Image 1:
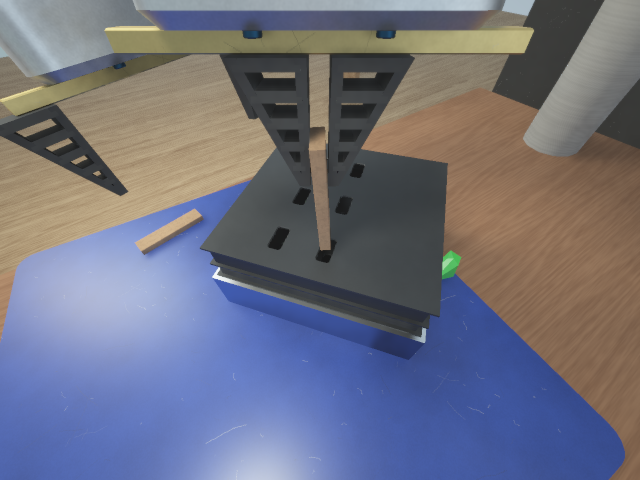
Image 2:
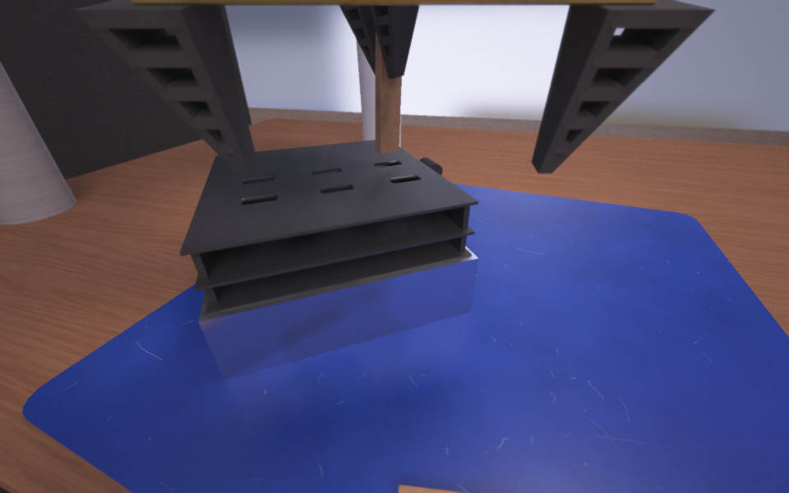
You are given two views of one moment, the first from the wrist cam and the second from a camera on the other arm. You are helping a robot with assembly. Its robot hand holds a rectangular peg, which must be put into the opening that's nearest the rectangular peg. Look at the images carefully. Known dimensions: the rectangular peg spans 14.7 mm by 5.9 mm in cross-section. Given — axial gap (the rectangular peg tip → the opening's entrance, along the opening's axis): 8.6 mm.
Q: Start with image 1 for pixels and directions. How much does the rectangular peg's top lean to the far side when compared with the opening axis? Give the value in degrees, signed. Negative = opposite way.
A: -2

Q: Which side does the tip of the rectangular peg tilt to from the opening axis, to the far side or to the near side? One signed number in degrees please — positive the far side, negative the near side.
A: +2

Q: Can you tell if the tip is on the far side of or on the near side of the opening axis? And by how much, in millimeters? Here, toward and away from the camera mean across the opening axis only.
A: far side, 0.9 mm

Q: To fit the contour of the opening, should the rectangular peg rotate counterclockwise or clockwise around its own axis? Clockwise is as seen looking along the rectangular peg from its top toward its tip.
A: clockwise

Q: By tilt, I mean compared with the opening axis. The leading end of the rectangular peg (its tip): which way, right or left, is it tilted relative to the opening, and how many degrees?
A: Right, 3°

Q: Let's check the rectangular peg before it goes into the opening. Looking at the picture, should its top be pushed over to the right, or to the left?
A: Right
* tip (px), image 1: [325, 239]
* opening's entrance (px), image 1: [326, 249]
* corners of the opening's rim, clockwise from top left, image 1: [324, 237], [337, 240], [328, 262], [315, 259]
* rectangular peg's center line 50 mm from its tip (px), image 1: [319, 162]
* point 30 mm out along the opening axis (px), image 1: [326, 212]
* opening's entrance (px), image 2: [387, 163]
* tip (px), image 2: [387, 150]
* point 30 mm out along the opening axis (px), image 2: [386, 113]
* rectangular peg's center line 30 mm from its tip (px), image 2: [388, 97]
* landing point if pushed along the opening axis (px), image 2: [387, 164]
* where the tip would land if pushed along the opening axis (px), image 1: [325, 248]
